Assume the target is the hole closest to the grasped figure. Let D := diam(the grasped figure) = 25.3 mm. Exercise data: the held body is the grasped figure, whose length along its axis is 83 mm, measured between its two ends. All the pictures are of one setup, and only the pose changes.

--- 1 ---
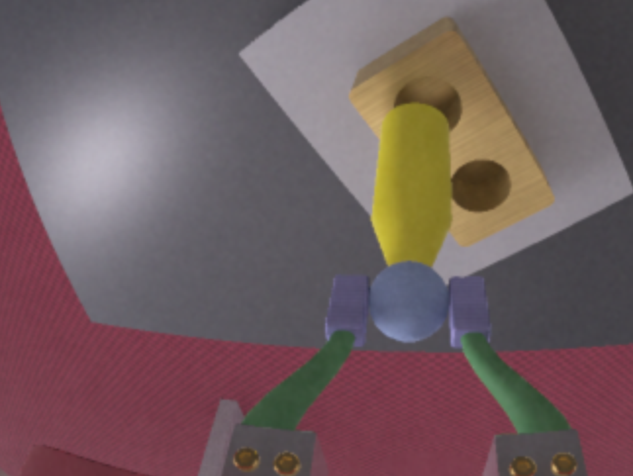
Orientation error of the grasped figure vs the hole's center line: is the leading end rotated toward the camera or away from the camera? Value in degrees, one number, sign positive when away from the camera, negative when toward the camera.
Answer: -17
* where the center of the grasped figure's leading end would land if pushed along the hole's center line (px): [415, 113]
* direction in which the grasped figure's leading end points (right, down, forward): [0.02, -0.74, 0.67]

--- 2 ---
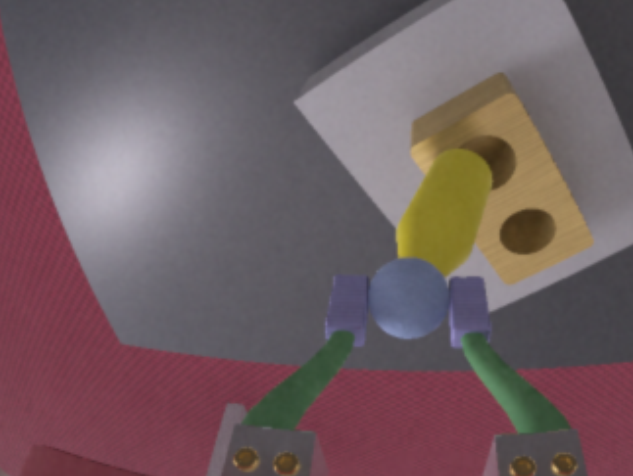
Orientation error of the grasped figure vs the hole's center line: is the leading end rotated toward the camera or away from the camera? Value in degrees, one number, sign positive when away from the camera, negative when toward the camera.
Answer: 5
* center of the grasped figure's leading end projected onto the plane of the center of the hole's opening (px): [458, 161]
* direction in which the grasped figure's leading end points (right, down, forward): [0.27, -0.48, 0.84]

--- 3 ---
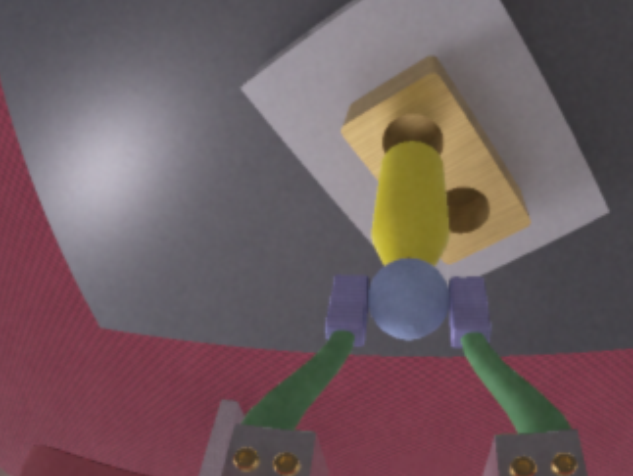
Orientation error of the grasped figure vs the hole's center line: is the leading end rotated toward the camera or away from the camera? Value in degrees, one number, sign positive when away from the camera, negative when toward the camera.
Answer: 0
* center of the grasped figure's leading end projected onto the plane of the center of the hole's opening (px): [412, 142]
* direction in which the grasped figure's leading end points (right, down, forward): [0.00, -0.52, 0.85]
